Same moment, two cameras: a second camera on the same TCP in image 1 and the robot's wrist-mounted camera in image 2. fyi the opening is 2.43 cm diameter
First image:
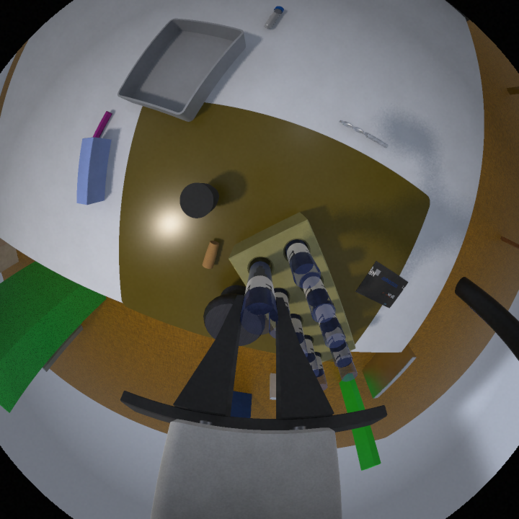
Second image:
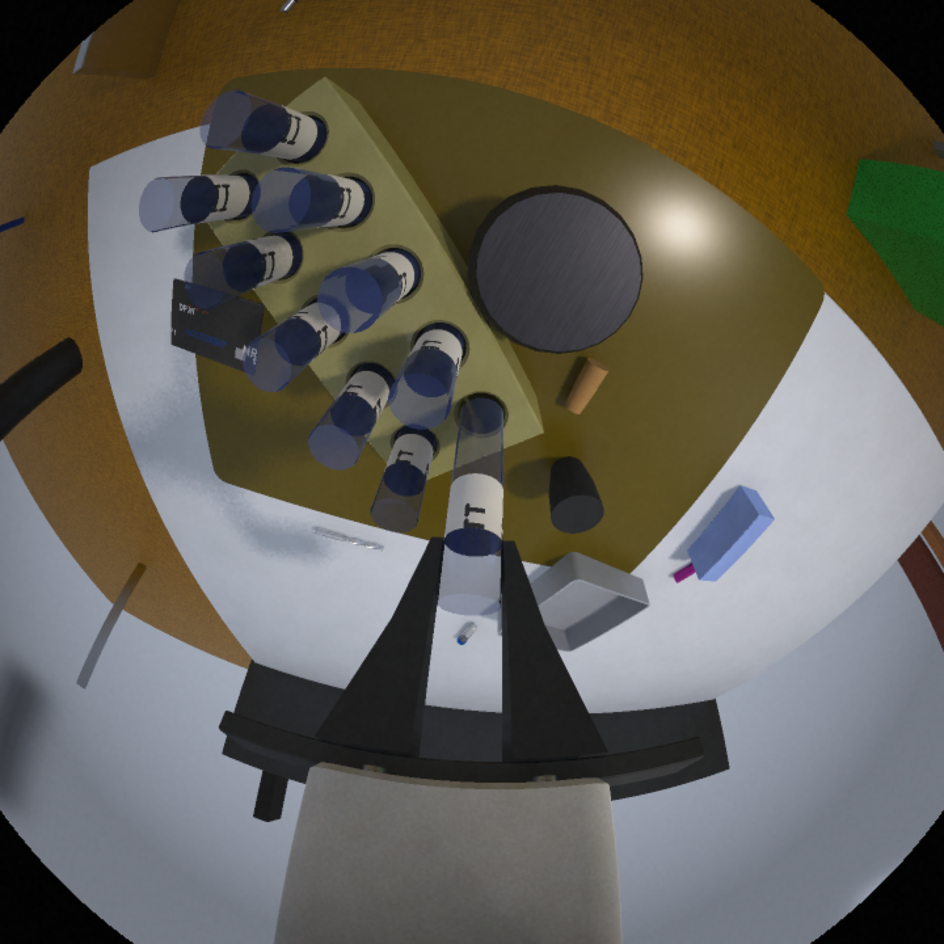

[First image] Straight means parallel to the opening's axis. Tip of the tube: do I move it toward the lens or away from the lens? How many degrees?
Toward the lens, 10°
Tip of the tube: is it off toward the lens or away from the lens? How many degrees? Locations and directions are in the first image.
Away from the lens, 10°
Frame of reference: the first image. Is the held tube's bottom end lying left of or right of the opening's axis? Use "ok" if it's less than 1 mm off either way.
ok
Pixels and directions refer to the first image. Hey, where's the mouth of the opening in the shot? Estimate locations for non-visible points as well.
x=260, y=268
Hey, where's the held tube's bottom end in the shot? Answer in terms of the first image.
x=260, y=271
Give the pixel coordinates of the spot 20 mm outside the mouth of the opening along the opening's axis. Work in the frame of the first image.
x=260, y=277
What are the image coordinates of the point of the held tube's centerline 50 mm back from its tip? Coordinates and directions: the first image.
x=259, y=289
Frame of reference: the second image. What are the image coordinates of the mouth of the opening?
x=481, y=415
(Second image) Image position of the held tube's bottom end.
x=482, y=413
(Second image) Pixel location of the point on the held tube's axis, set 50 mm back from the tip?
x=476, y=493
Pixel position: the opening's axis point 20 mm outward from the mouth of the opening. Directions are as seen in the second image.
x=479, y=437
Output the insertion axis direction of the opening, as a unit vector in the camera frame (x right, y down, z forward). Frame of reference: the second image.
[0.05, -0.63, 0.78]
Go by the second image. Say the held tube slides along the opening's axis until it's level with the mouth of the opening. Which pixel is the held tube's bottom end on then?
x=482, y=411
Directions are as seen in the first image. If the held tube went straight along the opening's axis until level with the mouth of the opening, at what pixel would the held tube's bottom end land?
x=260, y=270
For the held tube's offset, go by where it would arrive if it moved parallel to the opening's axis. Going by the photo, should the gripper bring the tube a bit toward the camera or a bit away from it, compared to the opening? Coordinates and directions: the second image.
A bit away from the camera, 2.2 mm.
